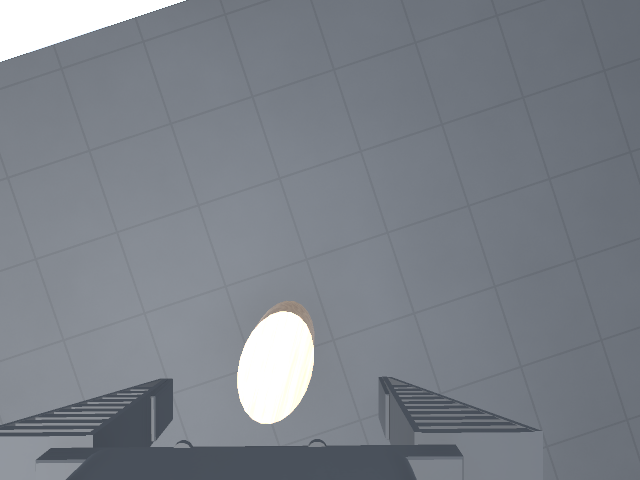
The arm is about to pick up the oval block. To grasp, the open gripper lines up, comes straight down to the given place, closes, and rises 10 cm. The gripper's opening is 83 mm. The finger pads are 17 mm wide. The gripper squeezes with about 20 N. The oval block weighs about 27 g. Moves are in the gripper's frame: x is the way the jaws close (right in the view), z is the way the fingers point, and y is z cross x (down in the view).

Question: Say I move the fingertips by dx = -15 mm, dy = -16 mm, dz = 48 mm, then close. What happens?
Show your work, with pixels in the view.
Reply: Open fingertips: (182, 328) and (335, 327)
Their height above the table: 10 mm
Way in: clear.
The fingers overlap it by 18 mm from their tips.
Width at the pads: 33 mm
Once gripped, the pads press on it about 10° from head-on.
Weight: about 27 g
Center of mass: (278, 357), 15 mm horizontally from the middle of where it's gripped
The pads can hold that.
Answer: It's held firmly, and lifts cleanly.

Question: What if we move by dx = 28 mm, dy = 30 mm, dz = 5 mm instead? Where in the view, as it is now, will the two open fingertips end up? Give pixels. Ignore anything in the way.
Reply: (245, 463) and (441, 461)

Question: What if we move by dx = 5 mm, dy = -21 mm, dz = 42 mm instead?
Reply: (216, 322) and (374, 321)

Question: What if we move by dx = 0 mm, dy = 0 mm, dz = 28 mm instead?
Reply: (197, 371) and (368, 370)

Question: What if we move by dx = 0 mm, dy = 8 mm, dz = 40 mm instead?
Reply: (205, 378) and (364, 377)

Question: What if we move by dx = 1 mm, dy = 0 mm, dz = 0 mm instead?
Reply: (175, 398) and (380, 397)

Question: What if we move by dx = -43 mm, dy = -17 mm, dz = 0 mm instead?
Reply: (66, 357) and (272, 355)
